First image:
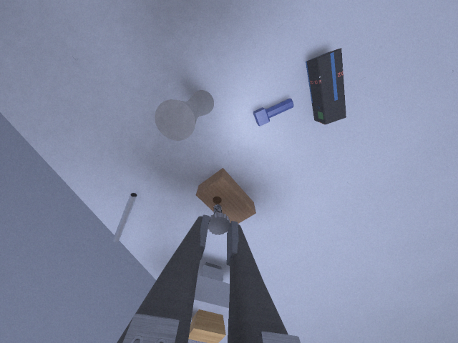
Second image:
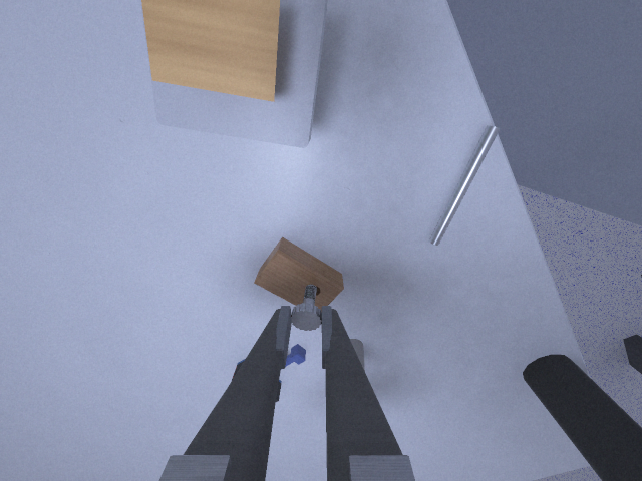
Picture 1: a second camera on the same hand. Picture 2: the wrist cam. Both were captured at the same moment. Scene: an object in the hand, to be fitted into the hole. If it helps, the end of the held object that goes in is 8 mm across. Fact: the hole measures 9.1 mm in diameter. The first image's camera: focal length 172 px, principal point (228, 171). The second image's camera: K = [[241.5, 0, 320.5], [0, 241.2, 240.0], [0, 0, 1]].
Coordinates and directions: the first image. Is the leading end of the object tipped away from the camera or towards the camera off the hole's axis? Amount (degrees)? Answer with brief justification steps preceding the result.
If it were straight, the object would be seen about 39° from end-on
It's seen about 33° from end-on
Its back end leans 39 - 33 = 6° towards the camera, so its leading end points away from the camera
=> away, 6°
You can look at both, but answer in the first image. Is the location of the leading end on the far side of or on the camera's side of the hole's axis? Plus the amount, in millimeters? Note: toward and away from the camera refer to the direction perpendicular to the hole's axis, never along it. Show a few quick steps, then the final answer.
The first image: leading end at (217, 207), hole at (217, 200)
The second image: leading end at (311, 287), hole at (314, 290)
Let g be the gap along the axis, d the offset away from the first image's camera, and s the offset to the right in the first image
s ≈ 1.0 mm
In the first image it looks 7.1 mm out along the axis: 0.59 g + 0.81 d = 7.1
In the second image it looks -1.9 mm out along the axis: 0.62 g - 0.77 d + 0.17 s = -1.9
Solving: g = 4.0 mm, d = 5.9 mm
=> far side, 5.9 mm
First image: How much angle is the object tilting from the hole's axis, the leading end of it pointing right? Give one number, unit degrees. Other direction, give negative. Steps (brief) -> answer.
Leading end at (217, 207)
20 mm back along its center line: (218, 220)
If it were straight, that would be at (216, 221)
The difference has a component of 2.3 px right
At about 1.13 px/mm, that's 2.3 / 1.13 = 2.0 mm
Its back end leans asin(2.0 / 20) = 6° that way, so its leading end points left
=> -6
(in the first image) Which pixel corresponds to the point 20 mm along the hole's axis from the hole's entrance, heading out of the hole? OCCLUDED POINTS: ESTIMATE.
(215, 213)
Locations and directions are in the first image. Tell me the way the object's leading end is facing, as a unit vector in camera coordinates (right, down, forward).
[-0.11, -0.36, 0.93]
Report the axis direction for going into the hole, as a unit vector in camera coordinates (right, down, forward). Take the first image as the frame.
[0.00, -0.45, 0.89]
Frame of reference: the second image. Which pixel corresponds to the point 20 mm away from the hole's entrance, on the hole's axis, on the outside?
(313, 310)
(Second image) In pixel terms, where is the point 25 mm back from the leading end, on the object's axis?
(306, 316)
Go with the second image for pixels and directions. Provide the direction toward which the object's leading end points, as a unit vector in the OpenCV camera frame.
[0.08, -0.55, 0.83]
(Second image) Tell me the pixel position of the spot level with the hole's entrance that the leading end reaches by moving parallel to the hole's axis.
(311, 284)
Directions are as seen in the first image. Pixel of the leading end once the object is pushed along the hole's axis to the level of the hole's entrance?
(217, 205)
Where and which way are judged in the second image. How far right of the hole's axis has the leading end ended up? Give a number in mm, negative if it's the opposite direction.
-2.3
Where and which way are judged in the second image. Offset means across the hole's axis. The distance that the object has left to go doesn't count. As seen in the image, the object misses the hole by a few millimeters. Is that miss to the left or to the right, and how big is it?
To the left, 2.3 mm
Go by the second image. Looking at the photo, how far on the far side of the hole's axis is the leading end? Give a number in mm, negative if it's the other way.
-5.5
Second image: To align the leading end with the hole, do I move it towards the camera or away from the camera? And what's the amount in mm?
away, 5.5 mm
